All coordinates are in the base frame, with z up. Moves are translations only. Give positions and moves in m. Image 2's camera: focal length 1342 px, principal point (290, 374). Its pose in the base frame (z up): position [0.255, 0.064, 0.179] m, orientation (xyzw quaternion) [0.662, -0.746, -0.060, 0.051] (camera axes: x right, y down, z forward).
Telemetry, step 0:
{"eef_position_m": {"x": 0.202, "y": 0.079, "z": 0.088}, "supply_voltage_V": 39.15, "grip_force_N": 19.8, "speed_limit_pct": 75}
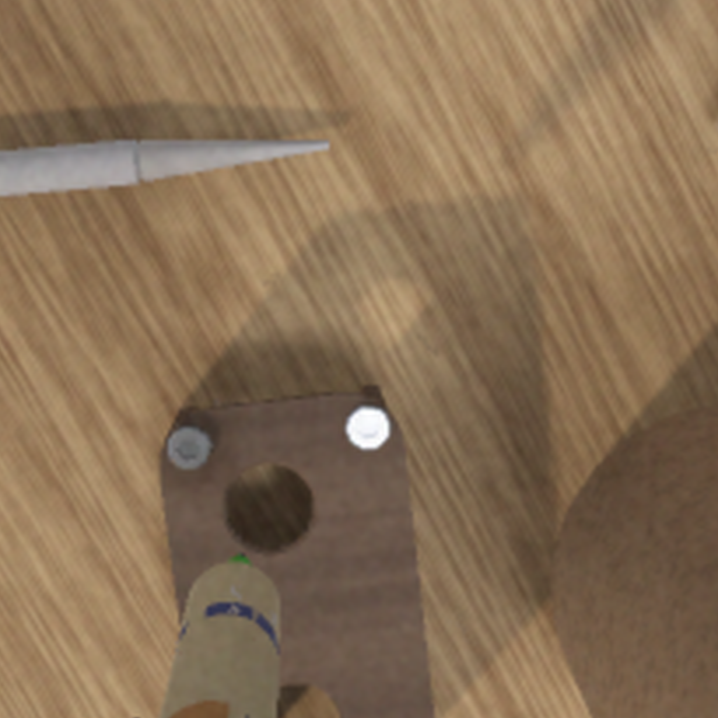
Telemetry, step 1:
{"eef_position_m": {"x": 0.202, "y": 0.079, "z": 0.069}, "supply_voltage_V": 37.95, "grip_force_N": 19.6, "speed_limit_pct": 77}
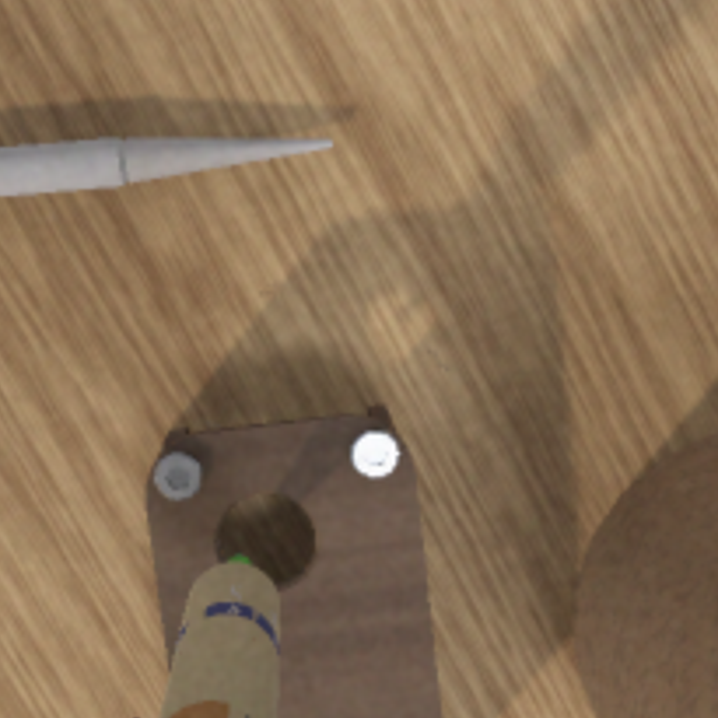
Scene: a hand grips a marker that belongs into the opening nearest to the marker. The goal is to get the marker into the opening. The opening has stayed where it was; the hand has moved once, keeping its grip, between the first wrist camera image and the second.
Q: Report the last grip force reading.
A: 19.6 N

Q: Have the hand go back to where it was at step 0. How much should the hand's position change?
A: {"x": 0.000, "y": 0.000, "z": 0.019}

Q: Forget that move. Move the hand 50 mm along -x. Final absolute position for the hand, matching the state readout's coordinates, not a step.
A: {"x": 0.152, "y": 0.079, "z": 0.069}
